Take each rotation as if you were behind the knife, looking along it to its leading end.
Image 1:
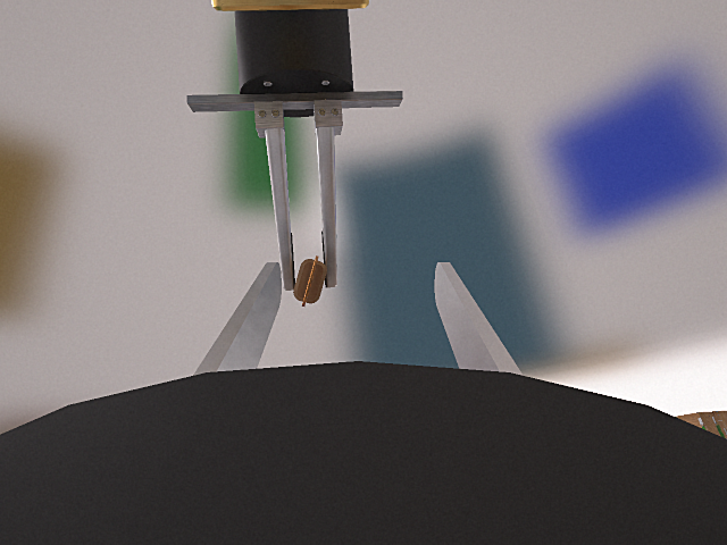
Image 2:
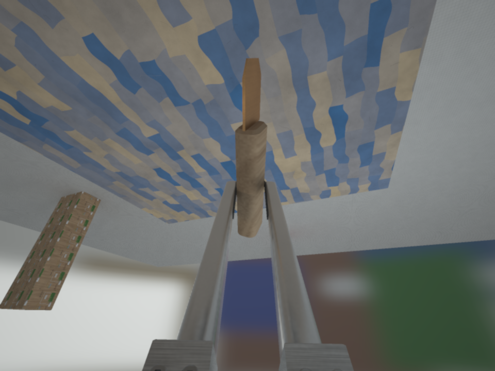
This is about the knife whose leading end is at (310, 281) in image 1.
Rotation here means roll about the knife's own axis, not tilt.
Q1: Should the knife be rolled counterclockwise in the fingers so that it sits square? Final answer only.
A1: No
